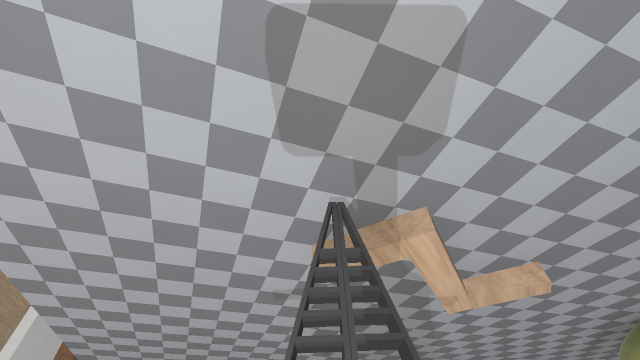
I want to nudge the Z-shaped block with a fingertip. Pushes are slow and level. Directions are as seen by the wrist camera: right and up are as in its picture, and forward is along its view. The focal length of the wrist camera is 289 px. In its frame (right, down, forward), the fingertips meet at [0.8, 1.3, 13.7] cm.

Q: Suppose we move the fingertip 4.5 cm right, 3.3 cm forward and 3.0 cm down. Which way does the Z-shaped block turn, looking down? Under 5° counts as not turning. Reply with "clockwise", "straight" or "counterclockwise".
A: straight
